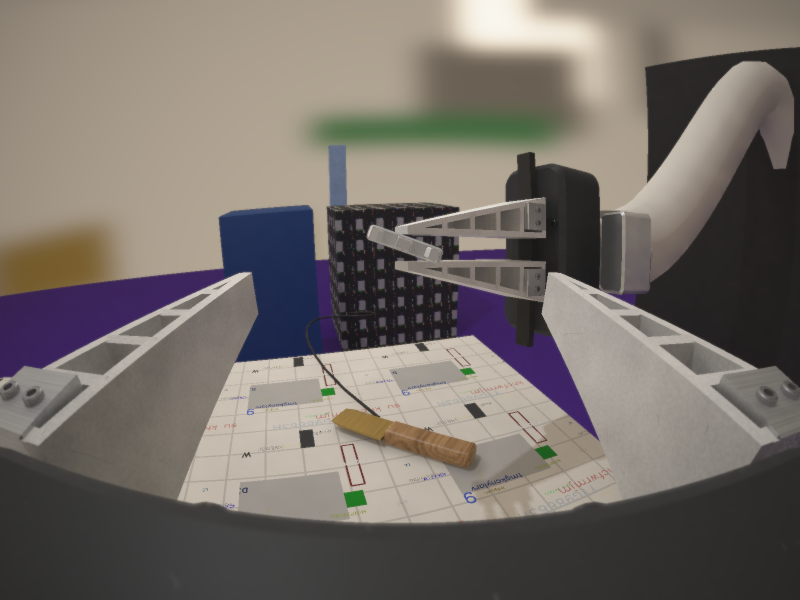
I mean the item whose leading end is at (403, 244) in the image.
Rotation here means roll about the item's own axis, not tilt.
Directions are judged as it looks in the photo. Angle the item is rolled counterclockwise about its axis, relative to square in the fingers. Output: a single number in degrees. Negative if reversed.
-20
